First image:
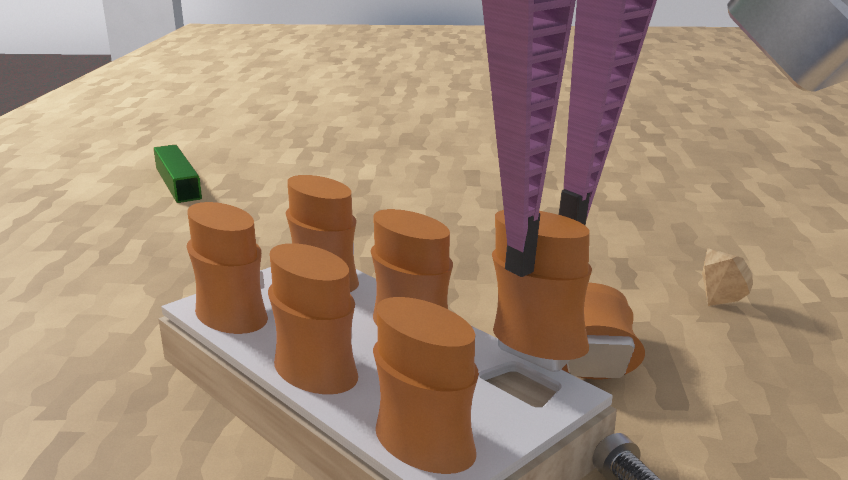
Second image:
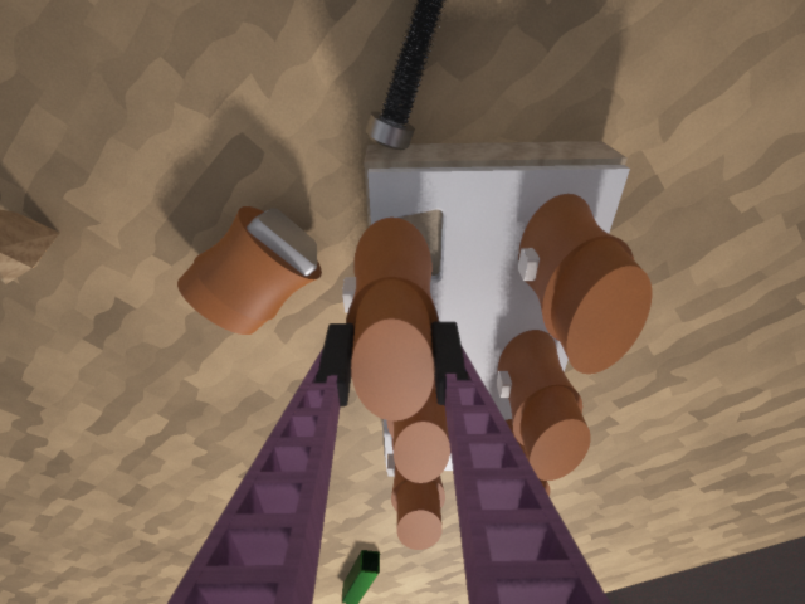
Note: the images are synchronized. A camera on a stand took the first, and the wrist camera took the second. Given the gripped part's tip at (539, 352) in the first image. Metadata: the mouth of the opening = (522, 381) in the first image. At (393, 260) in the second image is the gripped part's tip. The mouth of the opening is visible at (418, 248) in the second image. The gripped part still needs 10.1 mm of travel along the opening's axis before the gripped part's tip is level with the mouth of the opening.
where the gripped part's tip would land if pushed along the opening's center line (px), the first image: (538, 372)
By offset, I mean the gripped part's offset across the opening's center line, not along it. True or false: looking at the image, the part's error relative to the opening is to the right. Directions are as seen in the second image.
False
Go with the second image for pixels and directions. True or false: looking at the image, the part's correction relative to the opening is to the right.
True
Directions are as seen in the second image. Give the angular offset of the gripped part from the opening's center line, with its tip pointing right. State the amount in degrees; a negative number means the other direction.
0
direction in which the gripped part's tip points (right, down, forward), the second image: [-0.02, -0.64, 0.77]
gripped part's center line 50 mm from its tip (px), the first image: (540, 244)
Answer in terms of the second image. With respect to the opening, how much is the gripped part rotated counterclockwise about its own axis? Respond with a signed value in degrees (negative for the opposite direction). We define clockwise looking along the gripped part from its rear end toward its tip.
0
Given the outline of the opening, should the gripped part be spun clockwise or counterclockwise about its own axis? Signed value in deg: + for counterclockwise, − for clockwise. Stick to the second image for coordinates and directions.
0
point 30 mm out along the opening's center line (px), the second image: (422, 288)
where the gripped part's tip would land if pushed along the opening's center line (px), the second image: (393, 248)
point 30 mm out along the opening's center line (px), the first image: (525, 319)
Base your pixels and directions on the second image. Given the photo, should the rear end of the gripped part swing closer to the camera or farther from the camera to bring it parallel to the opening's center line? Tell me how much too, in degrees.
closer, 3°
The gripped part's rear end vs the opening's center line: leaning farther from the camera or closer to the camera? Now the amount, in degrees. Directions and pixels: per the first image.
farther, 2°
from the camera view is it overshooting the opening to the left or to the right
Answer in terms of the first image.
to the right
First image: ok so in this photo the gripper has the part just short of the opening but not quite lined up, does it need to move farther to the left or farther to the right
farther to the left
